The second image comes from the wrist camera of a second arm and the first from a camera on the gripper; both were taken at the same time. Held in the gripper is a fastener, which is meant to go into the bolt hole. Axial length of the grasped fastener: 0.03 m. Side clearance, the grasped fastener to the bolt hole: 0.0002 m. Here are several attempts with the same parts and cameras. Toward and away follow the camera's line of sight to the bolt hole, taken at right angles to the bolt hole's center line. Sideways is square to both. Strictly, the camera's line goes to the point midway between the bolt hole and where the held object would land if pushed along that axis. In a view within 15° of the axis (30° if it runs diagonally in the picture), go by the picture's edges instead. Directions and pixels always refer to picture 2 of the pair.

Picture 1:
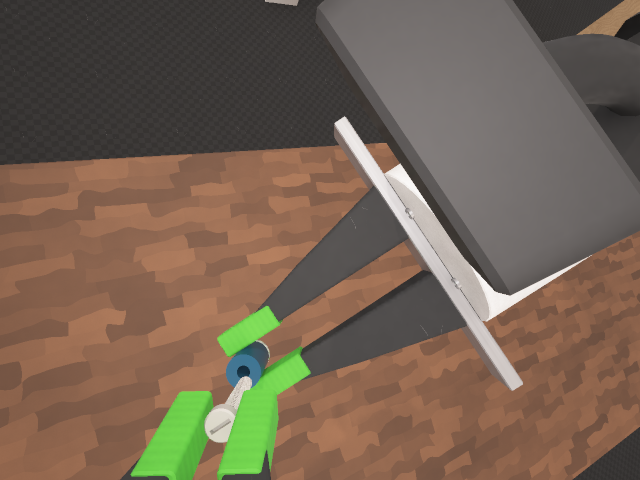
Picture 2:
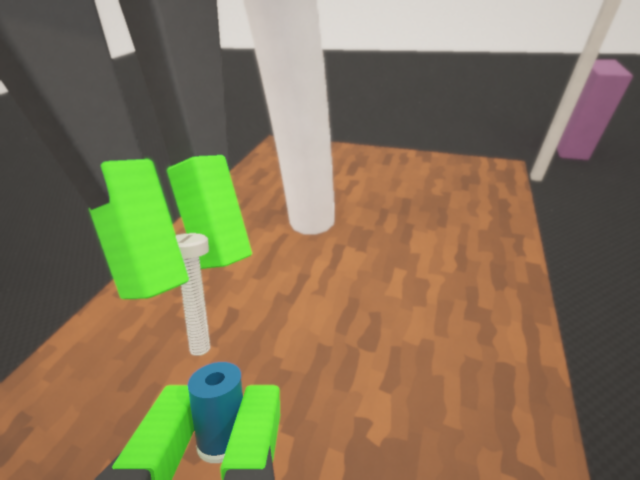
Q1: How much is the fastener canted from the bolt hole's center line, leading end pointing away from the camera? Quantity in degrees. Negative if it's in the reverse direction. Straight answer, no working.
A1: 0
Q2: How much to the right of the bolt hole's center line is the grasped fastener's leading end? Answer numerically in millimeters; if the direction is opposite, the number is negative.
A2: -3
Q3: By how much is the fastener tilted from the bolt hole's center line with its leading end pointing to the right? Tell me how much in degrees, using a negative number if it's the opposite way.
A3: 0
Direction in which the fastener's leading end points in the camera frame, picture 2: [0.00, 0.95, 0.30]
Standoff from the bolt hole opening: 12 mm

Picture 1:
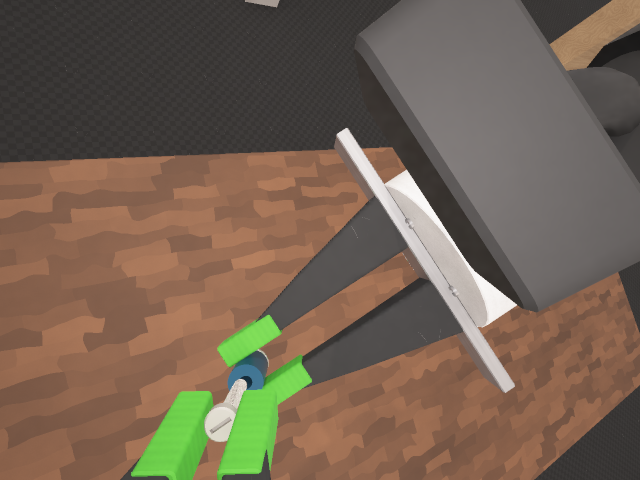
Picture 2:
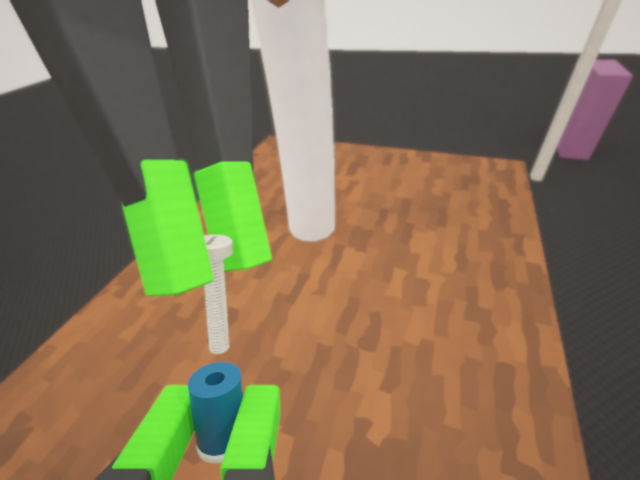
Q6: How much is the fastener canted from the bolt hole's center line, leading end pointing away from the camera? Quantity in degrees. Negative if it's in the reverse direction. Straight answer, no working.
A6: 2
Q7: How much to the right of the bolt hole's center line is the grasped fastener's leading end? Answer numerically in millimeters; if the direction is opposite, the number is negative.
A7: 2
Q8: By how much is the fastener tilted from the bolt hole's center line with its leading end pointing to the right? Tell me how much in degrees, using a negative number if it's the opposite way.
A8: -2
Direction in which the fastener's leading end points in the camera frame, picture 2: [-0.03, 0.95, 0.31]
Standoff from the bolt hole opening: 11 mm

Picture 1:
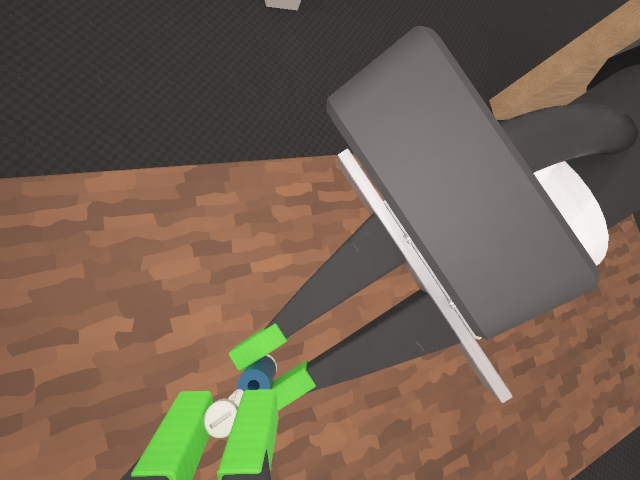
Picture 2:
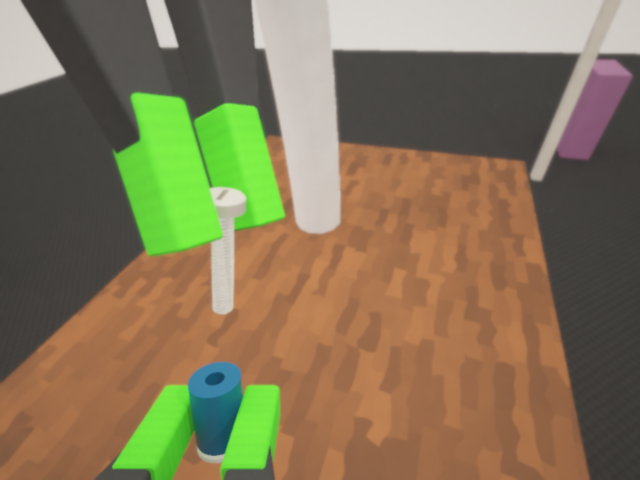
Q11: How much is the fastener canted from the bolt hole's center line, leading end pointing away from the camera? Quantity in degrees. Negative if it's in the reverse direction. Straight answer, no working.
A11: 13
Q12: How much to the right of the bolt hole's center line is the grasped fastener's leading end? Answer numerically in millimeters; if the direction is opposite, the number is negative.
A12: 4
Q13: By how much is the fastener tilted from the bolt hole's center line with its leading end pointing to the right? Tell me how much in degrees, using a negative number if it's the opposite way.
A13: -4
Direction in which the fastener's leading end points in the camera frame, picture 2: [-0.14, 0.88, 0.46]
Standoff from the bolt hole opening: 24 mm

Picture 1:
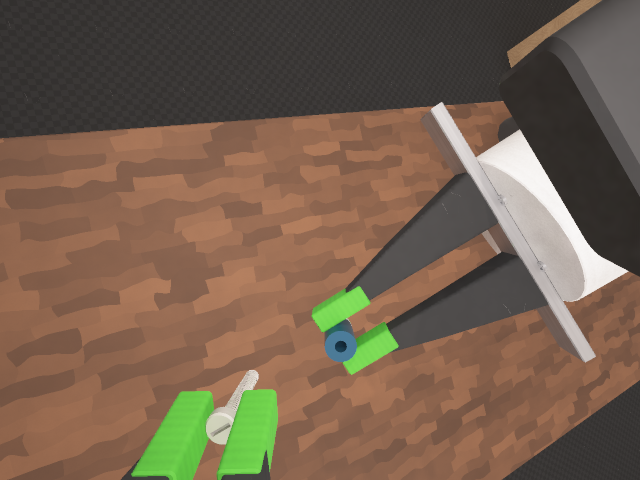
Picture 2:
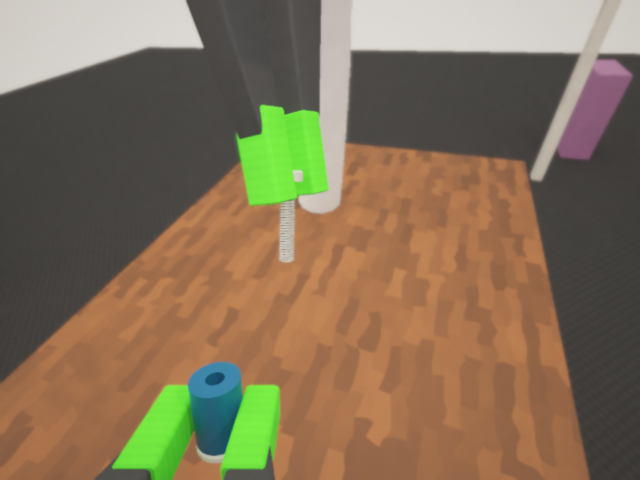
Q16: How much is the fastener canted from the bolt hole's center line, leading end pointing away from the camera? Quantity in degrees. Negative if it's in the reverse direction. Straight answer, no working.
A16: -4
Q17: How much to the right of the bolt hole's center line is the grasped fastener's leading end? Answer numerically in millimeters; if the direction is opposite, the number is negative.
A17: 24
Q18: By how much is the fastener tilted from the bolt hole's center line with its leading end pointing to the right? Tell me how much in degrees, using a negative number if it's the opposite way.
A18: -4
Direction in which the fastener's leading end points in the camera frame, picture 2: [-0.05, 0.97, 0.23]
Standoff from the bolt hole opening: 25 mm

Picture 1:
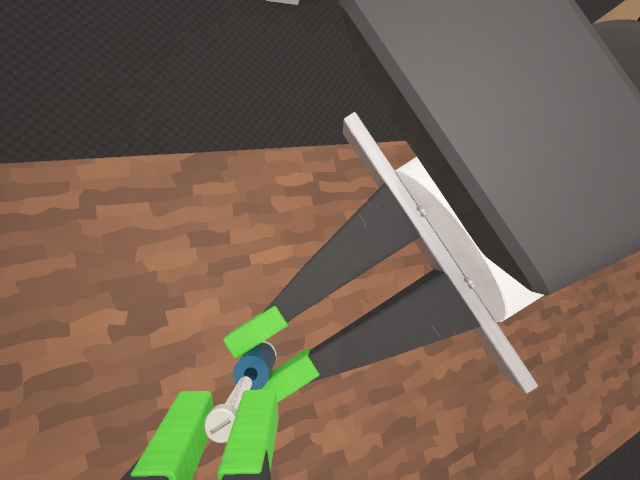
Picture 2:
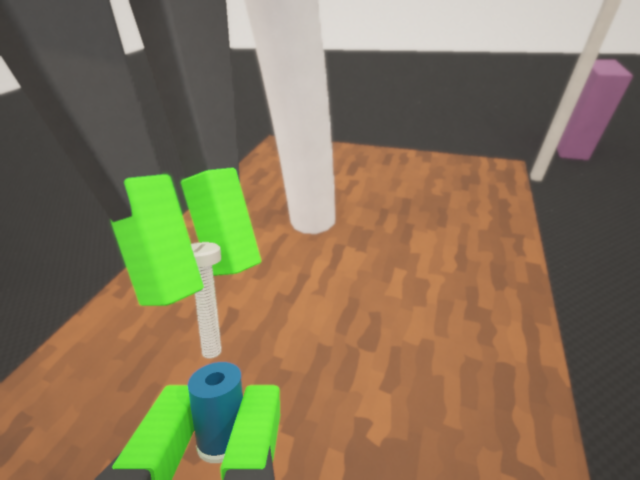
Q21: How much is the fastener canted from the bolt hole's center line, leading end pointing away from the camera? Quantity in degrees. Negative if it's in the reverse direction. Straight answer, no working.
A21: 0
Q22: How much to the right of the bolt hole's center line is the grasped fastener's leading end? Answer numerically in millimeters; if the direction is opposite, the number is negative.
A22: 0
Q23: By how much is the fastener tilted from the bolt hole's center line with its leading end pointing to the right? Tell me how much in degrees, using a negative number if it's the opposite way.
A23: 0
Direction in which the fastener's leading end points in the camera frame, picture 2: [0.00, 0.95, 0.30]
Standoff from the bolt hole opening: 9 mm
